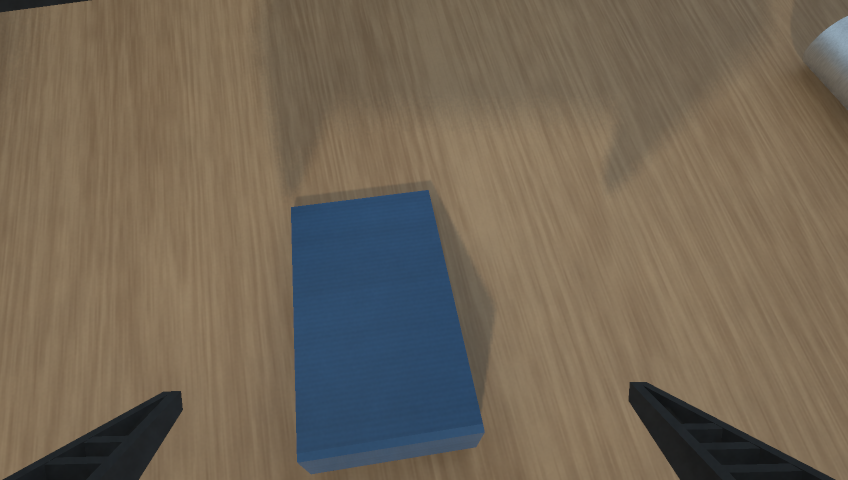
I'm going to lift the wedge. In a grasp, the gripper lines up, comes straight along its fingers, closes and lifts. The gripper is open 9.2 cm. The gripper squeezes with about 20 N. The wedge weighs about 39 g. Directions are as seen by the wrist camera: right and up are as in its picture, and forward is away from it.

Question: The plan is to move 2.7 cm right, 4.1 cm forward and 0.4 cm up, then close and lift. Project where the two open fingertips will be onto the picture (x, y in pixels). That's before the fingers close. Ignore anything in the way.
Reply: (340, 344) and (677, 338)

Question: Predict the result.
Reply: A finger hits the wedge on the way in.
